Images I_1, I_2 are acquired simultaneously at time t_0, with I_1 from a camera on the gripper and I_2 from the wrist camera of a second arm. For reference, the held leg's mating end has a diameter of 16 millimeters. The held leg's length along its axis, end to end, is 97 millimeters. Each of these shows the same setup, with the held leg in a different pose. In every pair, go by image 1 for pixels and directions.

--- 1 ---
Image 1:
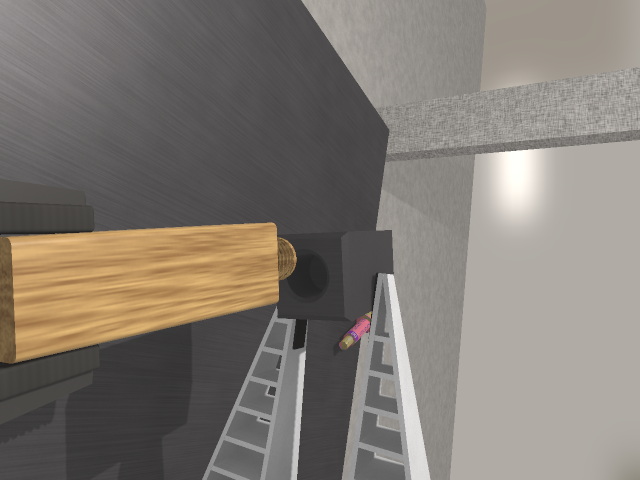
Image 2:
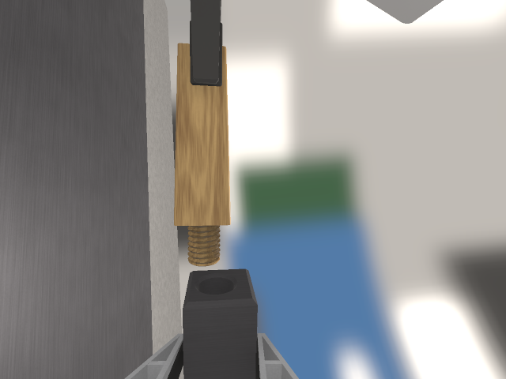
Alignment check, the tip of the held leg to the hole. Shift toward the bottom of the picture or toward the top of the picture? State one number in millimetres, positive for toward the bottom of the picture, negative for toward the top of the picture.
+8.2
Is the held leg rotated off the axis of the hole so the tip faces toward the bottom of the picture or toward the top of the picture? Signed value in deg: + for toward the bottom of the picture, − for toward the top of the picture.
0
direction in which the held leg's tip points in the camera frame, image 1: [0.42, -0.03, 0.91]
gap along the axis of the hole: 8.6 mm

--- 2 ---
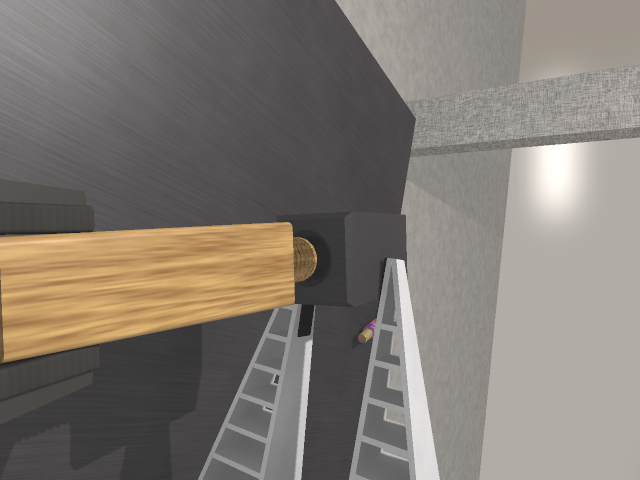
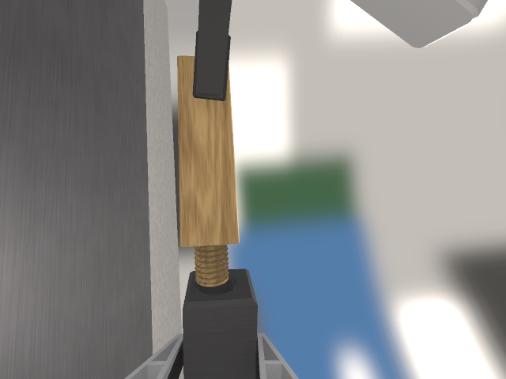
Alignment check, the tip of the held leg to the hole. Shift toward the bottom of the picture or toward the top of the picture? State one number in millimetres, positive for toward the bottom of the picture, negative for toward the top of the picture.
+0.3
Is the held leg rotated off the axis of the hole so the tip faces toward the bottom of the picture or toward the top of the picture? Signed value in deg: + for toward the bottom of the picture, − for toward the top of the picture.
0
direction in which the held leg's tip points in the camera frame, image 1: [0.52, -0.03, 0.85]
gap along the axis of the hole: 2.0 mm

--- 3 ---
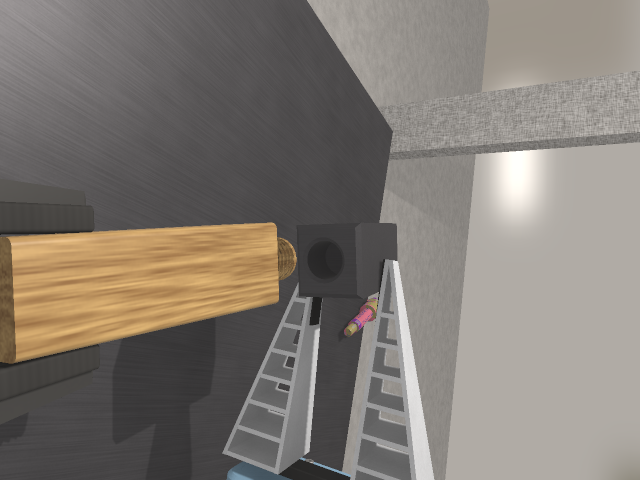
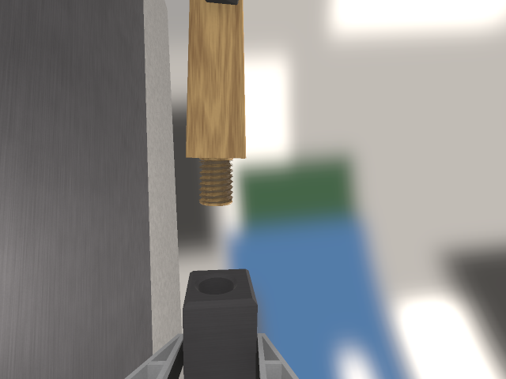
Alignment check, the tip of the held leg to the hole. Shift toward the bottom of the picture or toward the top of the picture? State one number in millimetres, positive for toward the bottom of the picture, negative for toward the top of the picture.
+3.4
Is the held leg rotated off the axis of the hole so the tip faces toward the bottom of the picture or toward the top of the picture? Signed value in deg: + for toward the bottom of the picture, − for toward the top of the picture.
0
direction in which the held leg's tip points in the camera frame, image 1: [0.42, -0.03, 0.91]
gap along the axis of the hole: 38.5 mm

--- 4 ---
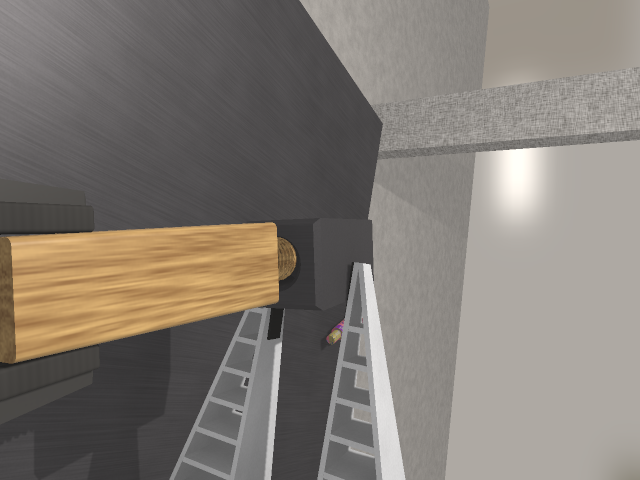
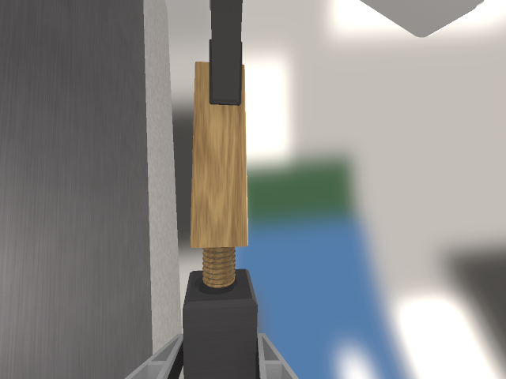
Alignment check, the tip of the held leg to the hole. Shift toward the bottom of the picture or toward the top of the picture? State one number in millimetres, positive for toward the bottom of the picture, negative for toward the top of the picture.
+1.8
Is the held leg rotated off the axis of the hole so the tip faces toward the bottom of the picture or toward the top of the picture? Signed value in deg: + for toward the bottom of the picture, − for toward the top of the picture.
0
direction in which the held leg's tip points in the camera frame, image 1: [0.42, -0.03, 0.90]
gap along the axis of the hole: 0.4 mm

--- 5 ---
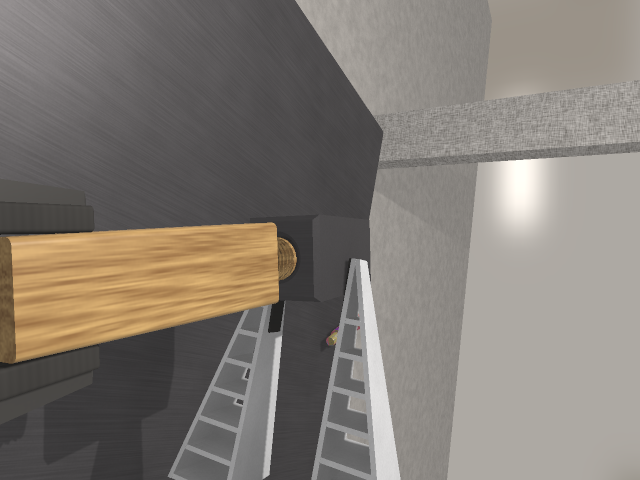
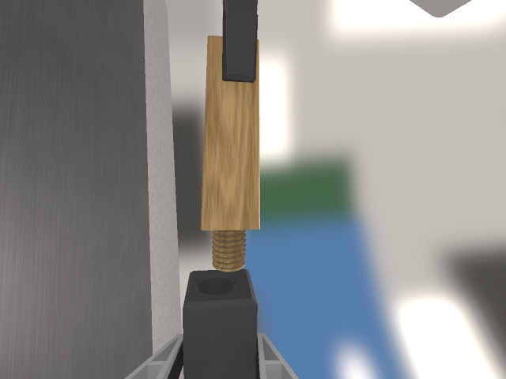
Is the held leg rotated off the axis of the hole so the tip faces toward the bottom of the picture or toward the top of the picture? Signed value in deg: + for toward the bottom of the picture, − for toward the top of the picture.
-1
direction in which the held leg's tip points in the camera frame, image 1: [0.42, -0.03, 0.91]
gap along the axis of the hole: 9.1 mm

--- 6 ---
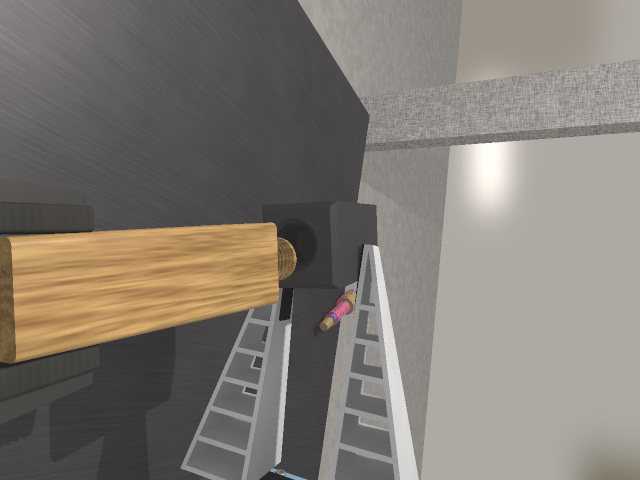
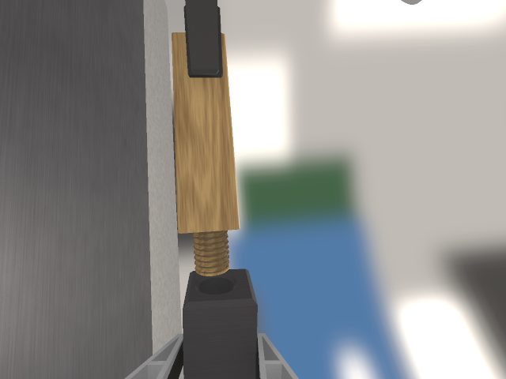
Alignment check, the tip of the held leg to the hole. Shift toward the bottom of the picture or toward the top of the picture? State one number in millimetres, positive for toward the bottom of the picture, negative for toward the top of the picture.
-4.0
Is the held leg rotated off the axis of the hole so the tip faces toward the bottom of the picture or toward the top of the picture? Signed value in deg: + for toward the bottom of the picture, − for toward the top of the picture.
+1
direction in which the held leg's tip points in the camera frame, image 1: [0.42, -0.03, 0.91]
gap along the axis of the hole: 9.3 mm
